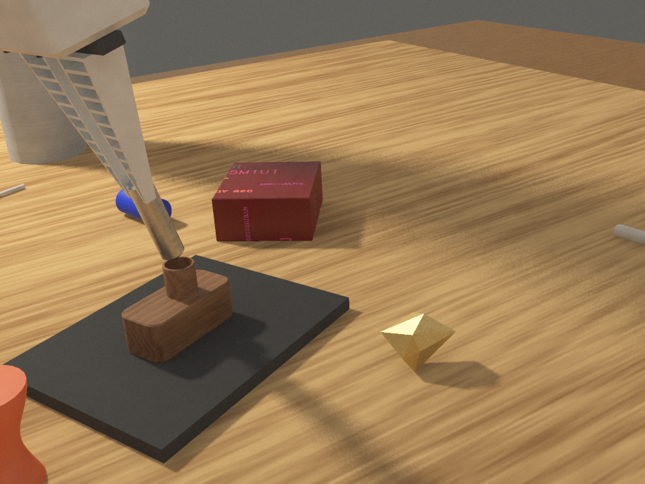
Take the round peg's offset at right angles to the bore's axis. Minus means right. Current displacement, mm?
1.7 mm
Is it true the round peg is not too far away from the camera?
Yes
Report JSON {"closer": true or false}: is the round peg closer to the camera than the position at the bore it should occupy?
{"closer": true}
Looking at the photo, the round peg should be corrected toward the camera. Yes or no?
No
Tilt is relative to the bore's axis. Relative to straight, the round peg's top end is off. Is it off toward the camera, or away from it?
toward
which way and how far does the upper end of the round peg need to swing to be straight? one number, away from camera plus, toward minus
+6°
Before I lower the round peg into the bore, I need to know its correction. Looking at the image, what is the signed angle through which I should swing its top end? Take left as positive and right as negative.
-15°
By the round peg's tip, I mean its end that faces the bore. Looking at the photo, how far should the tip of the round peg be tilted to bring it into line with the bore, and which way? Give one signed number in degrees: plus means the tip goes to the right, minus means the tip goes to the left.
-15°
